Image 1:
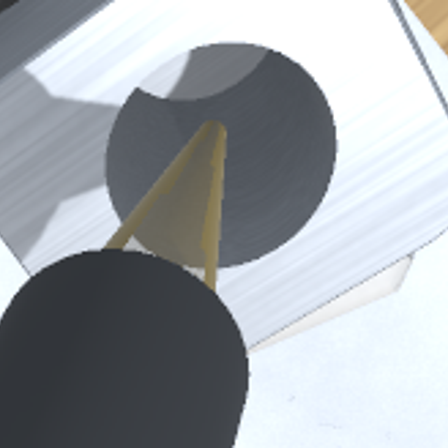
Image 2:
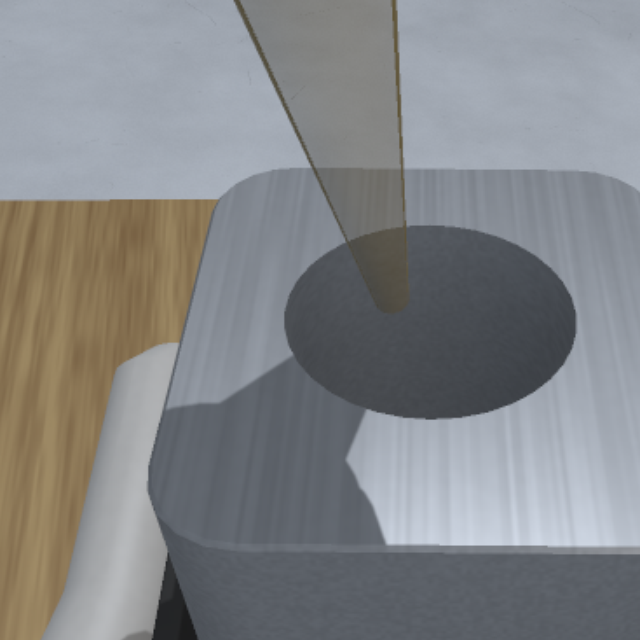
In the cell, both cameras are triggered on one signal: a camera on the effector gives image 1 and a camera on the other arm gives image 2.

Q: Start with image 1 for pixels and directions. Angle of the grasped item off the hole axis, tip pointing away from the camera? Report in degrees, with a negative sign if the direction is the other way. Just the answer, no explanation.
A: 4
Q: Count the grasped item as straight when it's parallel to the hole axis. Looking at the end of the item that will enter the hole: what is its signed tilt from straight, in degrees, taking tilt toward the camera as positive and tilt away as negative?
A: -4°
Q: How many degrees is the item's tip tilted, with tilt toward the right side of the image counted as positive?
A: 12°
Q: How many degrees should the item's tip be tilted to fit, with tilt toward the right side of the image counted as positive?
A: -12°
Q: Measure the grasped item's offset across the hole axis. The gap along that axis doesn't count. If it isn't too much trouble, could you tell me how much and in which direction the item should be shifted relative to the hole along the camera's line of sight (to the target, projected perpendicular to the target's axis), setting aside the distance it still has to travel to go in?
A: 2 mm away from the camera
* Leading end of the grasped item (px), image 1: (212, 134)
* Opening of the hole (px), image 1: (220, 161)
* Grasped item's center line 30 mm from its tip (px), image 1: (131, 340)
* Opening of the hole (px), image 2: (430, 312)
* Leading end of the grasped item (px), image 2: (392, 300)
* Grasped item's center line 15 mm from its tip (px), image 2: (335, 67)
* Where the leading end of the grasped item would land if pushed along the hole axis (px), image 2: (392, 305)
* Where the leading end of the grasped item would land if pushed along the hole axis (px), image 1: (212, 131)
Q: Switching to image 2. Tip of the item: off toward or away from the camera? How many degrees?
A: Away, 10°
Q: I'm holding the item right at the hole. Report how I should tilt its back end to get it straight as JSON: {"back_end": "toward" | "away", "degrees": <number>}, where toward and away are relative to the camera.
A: {"back_end": "away", "degrees": 10}
